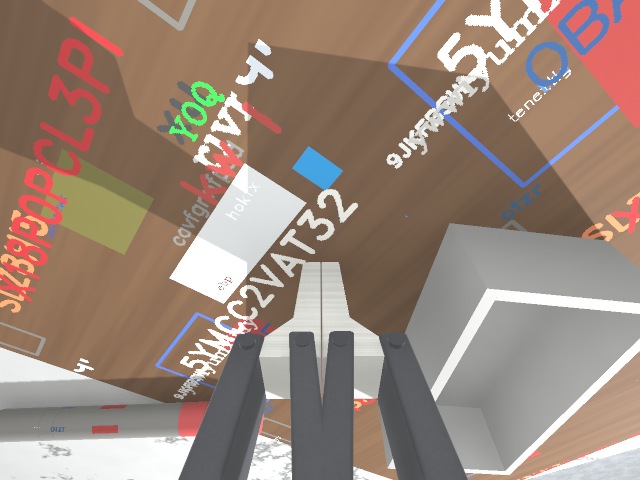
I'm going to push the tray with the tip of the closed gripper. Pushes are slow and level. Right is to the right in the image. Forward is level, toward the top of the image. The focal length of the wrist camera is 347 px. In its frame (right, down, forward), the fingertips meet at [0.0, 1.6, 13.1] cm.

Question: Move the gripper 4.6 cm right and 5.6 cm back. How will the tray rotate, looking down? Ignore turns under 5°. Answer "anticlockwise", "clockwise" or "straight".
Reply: anticlockwise
